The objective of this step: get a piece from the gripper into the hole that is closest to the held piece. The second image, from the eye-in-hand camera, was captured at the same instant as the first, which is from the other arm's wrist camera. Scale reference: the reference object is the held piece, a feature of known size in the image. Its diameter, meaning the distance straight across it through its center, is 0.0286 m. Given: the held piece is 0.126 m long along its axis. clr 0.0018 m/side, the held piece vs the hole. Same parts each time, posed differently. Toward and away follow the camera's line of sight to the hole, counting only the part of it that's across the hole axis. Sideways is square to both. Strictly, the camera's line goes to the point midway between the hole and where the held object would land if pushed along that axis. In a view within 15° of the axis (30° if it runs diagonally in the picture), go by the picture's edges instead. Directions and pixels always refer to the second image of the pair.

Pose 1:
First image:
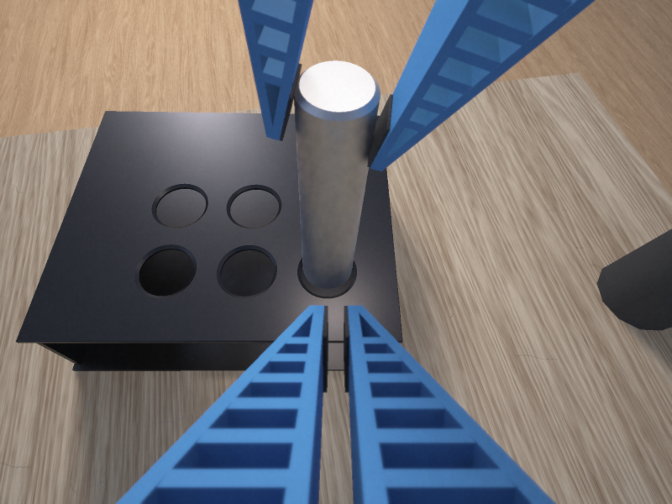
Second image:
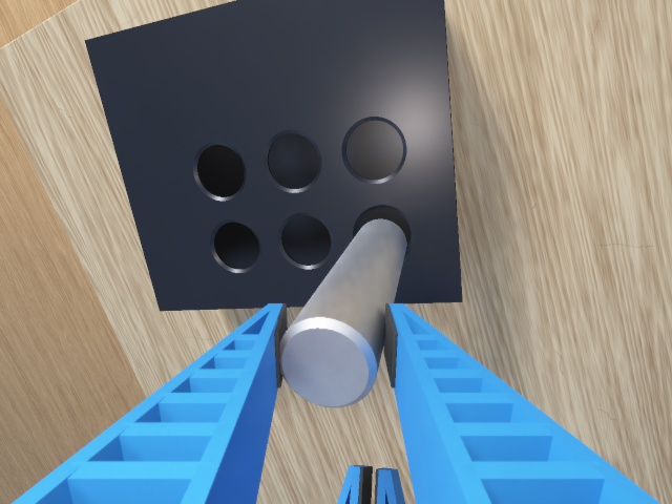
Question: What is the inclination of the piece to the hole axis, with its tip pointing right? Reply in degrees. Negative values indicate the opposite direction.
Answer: -1

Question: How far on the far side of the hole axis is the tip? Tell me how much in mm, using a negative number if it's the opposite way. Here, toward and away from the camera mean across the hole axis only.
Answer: +1.9

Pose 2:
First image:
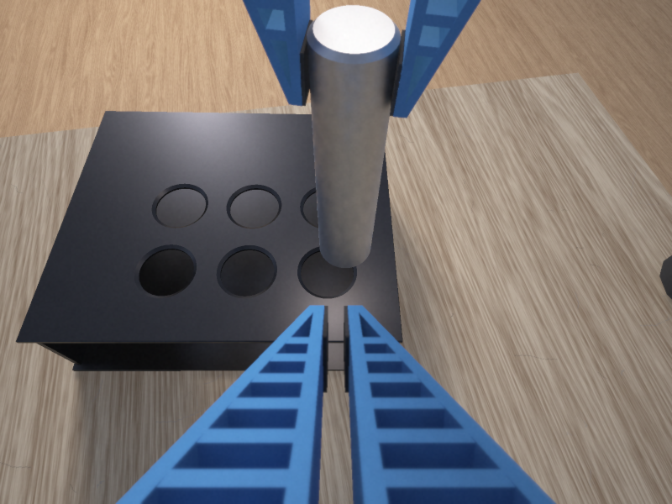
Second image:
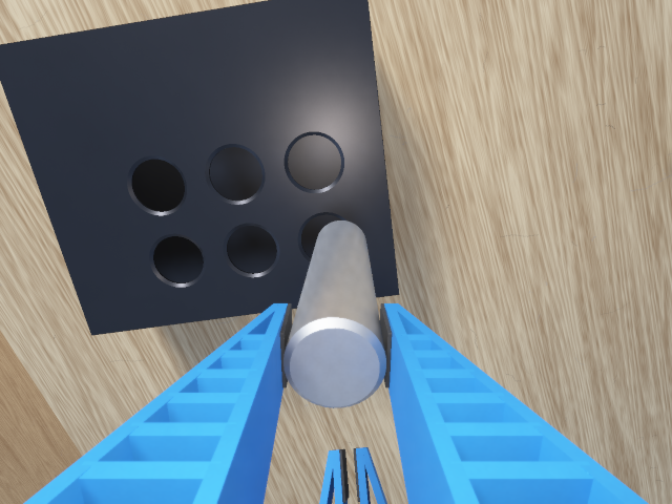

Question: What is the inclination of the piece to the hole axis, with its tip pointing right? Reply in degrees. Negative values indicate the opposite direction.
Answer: +2

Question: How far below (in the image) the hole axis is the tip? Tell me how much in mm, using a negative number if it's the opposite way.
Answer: -4.2

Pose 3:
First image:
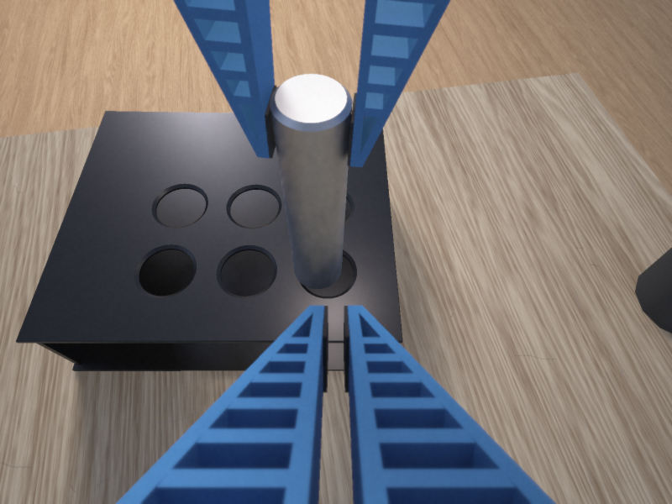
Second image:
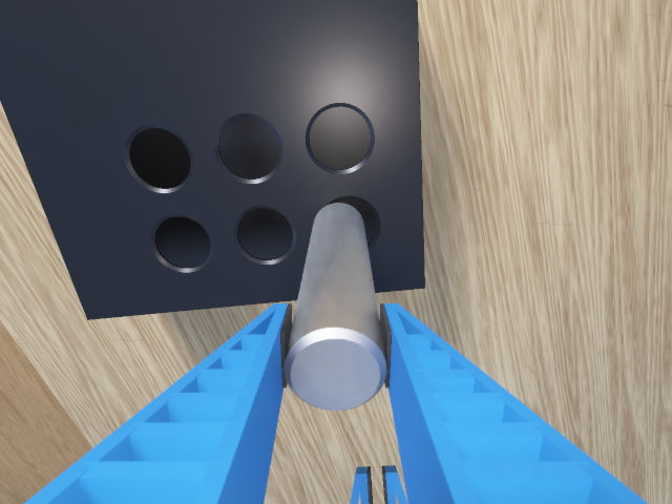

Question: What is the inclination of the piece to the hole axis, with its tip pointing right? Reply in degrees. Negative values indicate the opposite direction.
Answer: +1

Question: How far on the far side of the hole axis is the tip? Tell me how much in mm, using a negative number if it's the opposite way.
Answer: -0.9

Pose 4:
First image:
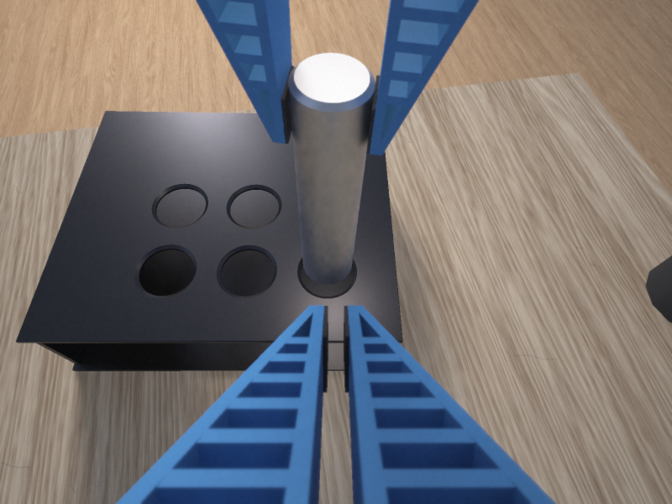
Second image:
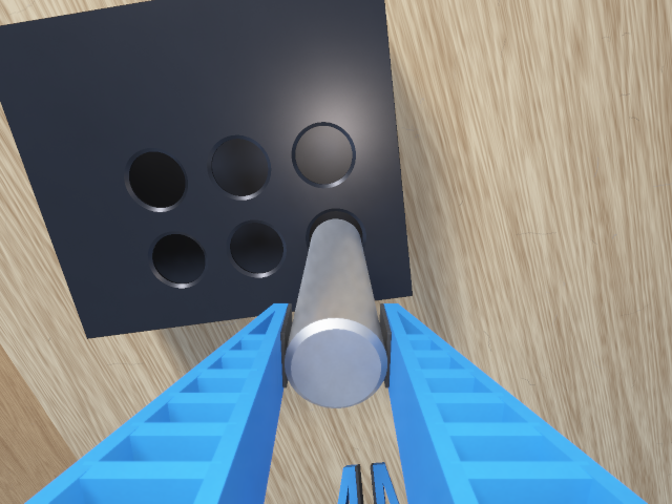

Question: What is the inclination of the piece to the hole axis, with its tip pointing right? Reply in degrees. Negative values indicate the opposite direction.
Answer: 0

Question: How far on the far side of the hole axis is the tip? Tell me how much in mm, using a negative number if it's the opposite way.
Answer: 0.0

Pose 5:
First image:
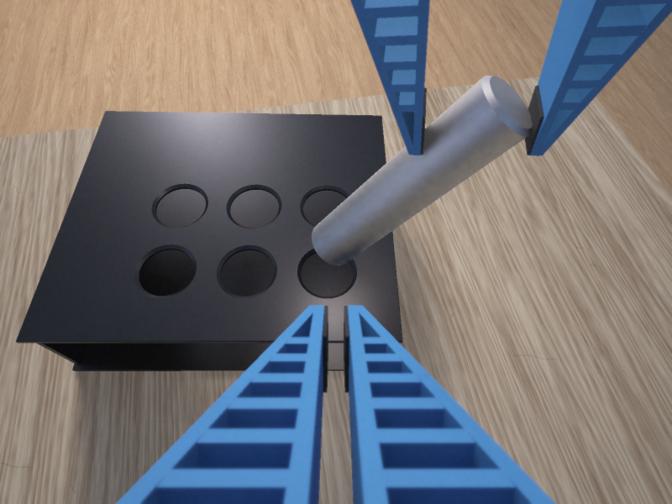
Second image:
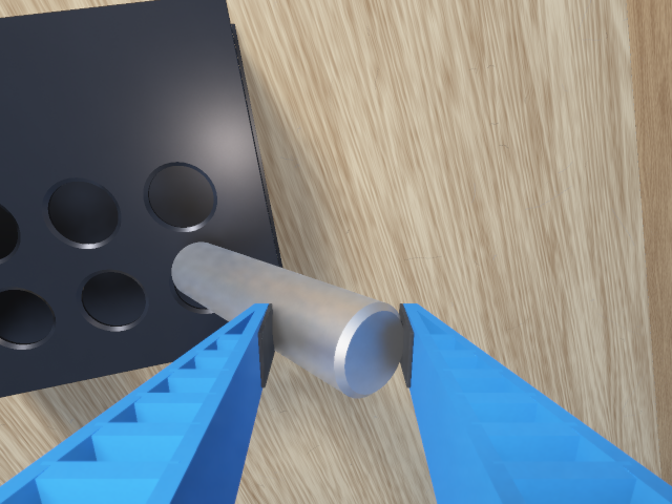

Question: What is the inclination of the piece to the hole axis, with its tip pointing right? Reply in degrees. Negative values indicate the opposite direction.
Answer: -26

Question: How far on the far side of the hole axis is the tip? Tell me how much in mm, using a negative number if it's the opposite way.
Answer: -11.0

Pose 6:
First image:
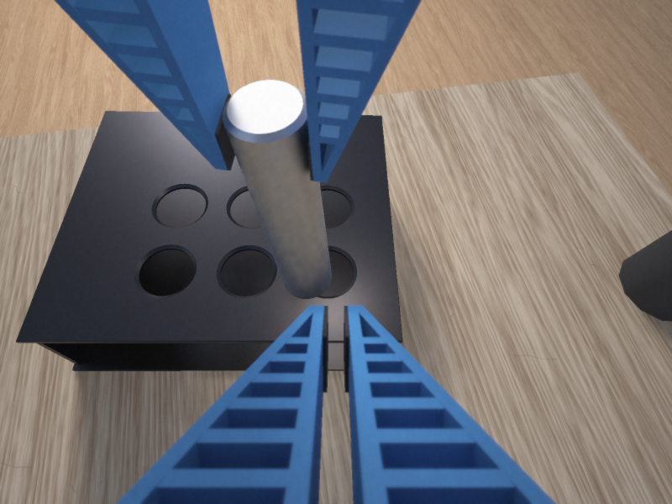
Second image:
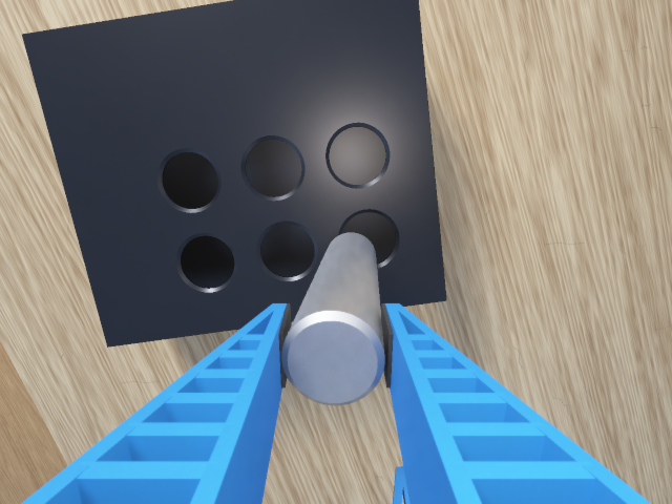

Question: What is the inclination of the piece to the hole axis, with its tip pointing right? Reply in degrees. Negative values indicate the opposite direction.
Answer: +4

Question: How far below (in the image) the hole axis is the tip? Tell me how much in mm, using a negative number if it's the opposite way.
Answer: +8.6
